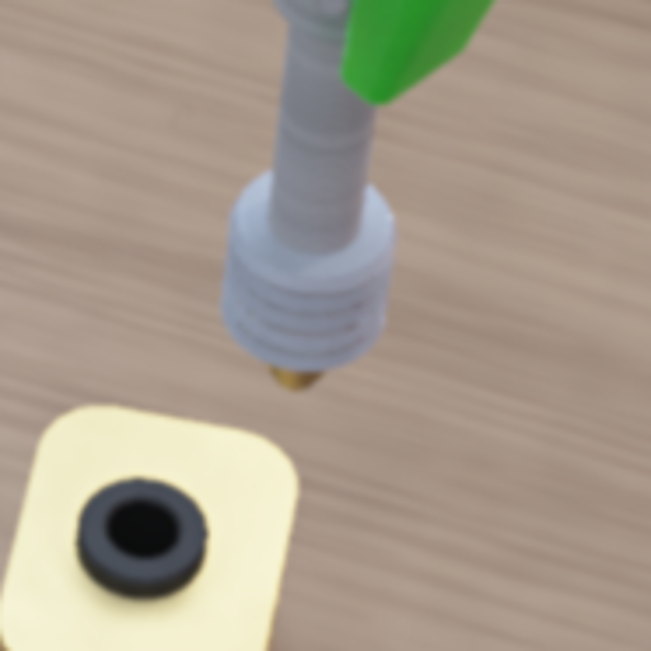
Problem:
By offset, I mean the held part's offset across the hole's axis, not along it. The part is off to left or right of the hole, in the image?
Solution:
Right
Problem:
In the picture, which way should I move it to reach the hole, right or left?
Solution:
left
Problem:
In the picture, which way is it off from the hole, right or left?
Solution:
right
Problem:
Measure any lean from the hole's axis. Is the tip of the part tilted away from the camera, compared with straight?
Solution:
No
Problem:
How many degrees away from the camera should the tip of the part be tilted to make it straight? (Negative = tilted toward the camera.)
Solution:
3°
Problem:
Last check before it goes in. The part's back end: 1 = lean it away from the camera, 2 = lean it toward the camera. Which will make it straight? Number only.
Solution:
2
